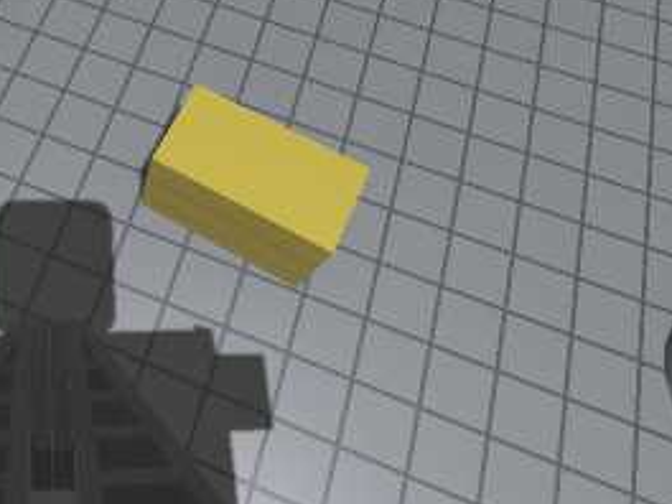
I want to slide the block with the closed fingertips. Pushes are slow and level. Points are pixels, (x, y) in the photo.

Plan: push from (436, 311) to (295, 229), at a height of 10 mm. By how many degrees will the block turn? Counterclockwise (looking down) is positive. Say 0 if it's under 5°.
0

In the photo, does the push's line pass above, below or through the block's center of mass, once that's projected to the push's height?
Through it

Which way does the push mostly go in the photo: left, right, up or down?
left
